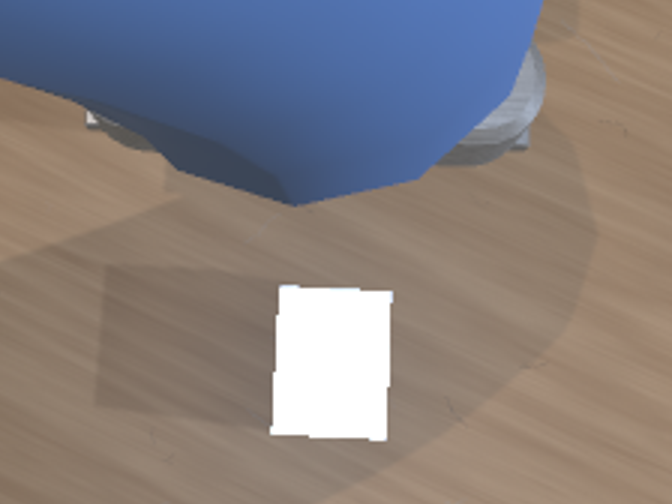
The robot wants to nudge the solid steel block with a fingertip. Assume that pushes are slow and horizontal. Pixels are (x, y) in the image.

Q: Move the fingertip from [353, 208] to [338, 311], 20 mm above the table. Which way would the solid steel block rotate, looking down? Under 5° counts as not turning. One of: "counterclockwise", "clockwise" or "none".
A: none
